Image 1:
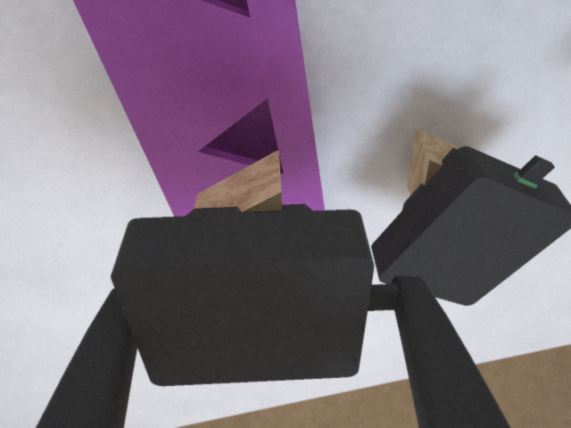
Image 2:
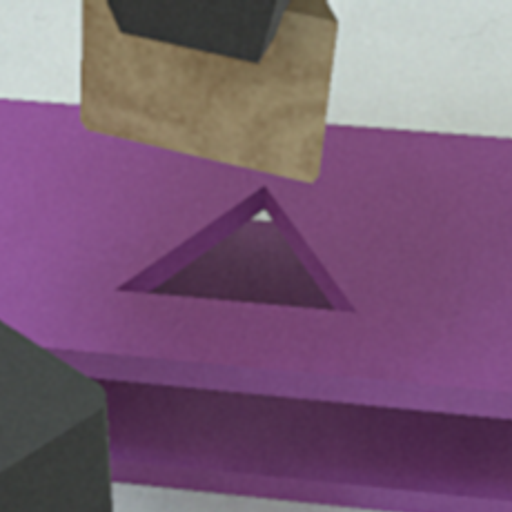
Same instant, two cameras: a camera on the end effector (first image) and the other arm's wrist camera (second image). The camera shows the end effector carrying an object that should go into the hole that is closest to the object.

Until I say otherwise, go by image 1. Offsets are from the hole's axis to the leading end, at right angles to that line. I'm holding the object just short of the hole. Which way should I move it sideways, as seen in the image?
Left.
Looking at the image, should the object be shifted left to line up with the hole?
Yes
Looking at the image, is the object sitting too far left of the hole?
No
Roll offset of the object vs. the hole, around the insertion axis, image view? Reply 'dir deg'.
cw 8
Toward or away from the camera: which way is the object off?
Away from the camera
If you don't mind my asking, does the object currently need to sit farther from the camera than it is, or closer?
closer
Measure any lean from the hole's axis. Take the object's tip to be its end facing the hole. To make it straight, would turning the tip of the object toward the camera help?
Yes
